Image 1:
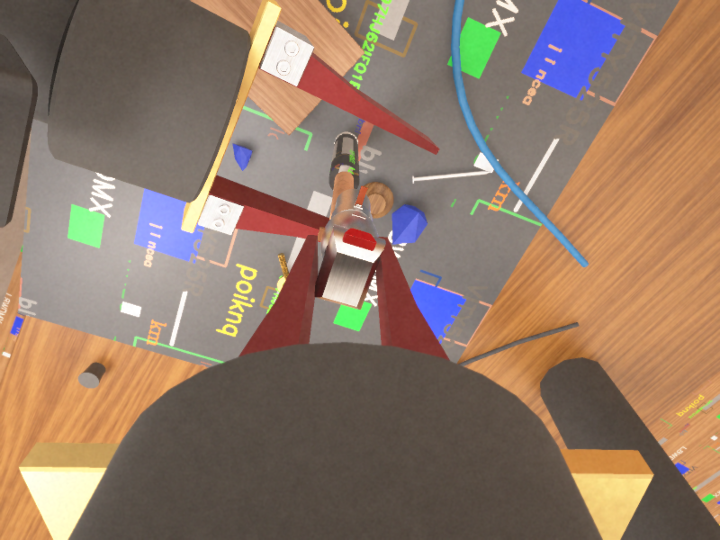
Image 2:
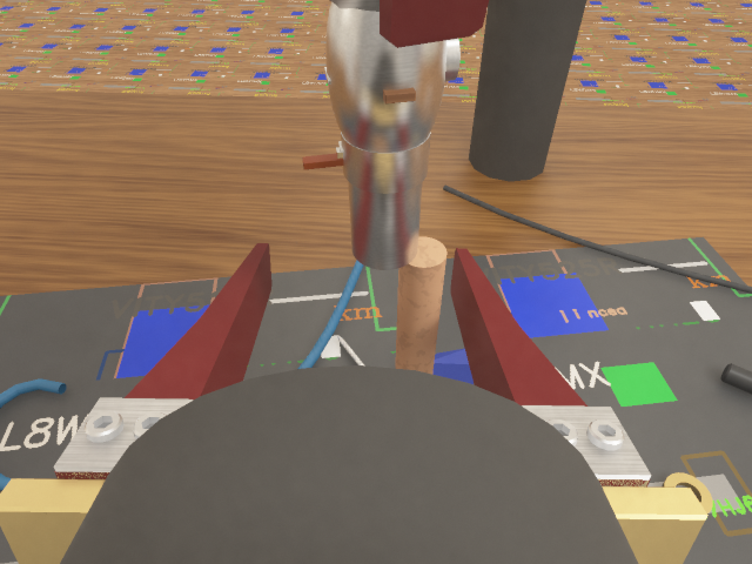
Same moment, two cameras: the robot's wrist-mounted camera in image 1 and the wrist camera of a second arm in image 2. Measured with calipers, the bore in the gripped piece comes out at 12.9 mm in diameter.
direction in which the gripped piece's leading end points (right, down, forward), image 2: [0.01, 0.70, 0.72]
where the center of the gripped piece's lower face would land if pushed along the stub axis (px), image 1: [353, 205]
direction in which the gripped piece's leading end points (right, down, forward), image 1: [0.01, -0.44, 0.90]
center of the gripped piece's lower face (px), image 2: [384, 248]
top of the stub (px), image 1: [341, 220]
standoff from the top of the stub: 0 mm
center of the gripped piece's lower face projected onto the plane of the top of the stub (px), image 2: [384, 249]
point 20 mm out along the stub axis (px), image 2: [428, 183]
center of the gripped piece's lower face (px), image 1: [353, 205]
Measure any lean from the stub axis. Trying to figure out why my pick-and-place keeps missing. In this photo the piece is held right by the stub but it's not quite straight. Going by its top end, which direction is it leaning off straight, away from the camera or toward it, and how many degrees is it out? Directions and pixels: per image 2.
Toward the camera, 2°
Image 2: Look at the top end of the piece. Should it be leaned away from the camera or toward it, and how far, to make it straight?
Away from the camera, 2 degrees
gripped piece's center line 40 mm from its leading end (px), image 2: [385, 96]
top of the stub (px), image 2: [423, 251]
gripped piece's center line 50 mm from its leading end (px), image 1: [349, 247]
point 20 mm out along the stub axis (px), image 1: [340, 236]
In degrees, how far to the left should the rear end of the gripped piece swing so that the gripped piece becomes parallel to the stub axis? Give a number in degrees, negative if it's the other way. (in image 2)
0
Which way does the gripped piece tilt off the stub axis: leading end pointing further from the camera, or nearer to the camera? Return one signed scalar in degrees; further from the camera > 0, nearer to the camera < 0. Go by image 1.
1
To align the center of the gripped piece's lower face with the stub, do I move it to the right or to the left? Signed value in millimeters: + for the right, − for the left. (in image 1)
-5
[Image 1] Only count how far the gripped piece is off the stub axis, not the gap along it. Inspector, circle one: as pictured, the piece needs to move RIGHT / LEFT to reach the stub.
Left
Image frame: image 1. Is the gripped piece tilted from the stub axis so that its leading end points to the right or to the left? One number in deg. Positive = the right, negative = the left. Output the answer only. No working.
1
